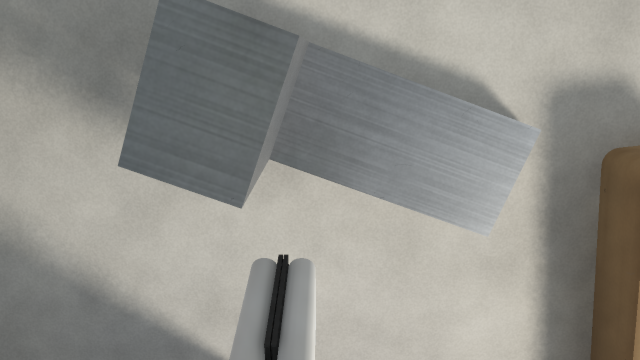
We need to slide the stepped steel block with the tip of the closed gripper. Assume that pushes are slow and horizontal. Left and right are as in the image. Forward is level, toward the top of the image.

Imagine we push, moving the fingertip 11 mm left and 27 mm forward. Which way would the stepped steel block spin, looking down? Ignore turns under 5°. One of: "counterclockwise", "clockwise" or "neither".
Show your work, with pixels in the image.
The push goes from [285, 288] to [234, 176].
In the image, it goes mostly up.
The center of mass is at [310, 113]. Projected to the push's height, it's at [305, 127].
The push's line passes left of the center of mass.
Pushing up, left of the center of mass, turns it clockwise.
Answer: clockwise
